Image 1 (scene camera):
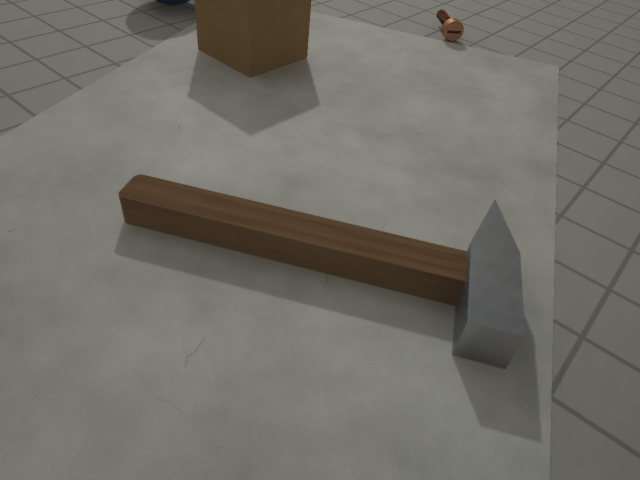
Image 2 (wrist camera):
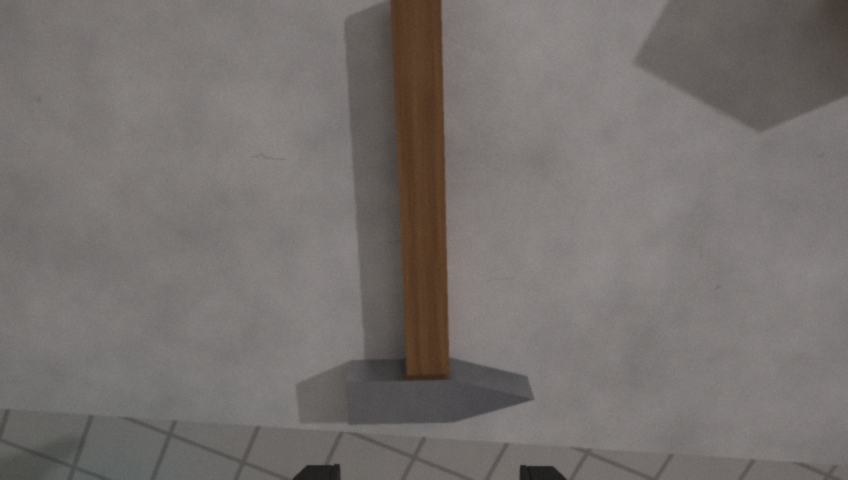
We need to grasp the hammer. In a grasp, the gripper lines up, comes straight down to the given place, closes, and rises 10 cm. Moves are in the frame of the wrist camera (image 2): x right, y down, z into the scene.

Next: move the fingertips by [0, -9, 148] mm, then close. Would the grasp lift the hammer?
Yes

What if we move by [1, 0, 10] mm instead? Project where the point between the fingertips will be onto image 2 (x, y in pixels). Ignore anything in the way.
[432, 459]

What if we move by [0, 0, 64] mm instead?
[428, 404]

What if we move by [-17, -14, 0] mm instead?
[358, 416]

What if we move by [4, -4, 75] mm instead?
[438, 383]
